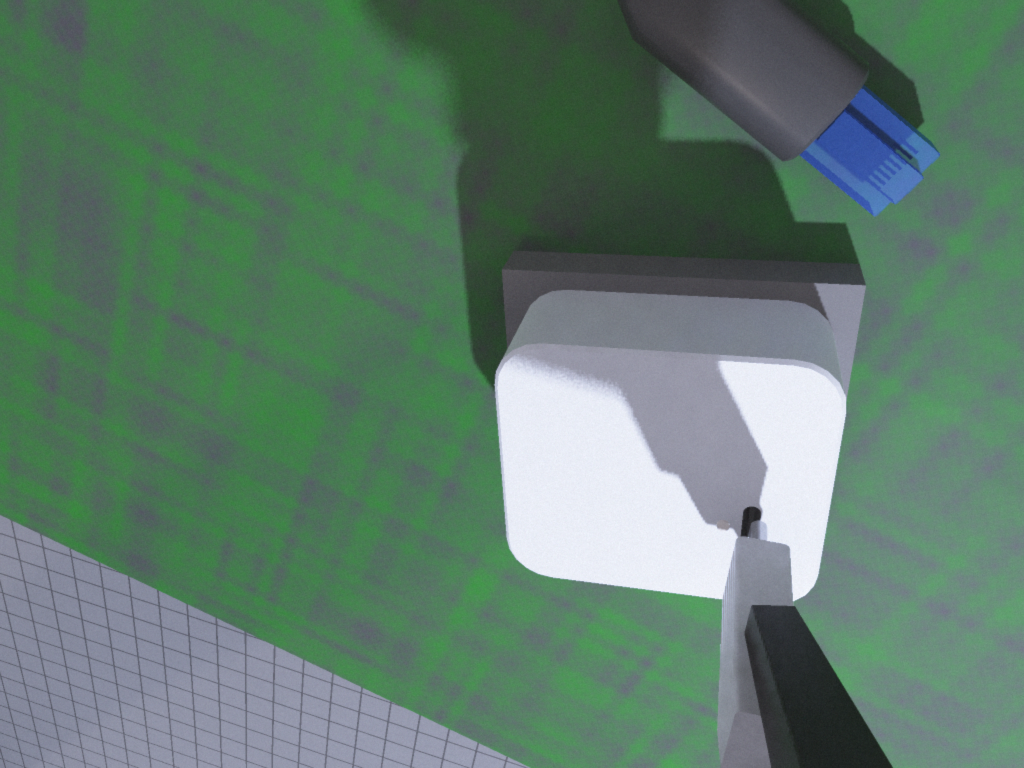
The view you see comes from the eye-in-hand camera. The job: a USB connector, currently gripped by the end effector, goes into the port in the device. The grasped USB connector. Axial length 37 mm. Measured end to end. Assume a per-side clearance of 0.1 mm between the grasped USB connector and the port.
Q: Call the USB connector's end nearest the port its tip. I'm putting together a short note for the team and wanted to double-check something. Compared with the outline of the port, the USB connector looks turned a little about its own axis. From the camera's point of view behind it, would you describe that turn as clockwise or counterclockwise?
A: Clockwise

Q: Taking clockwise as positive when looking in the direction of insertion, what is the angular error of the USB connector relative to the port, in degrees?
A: 5°

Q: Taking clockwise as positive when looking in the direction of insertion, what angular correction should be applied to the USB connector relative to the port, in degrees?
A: -5°

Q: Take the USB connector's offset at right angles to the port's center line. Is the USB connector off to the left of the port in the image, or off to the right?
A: It's off to the right.

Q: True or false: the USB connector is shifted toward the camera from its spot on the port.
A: False
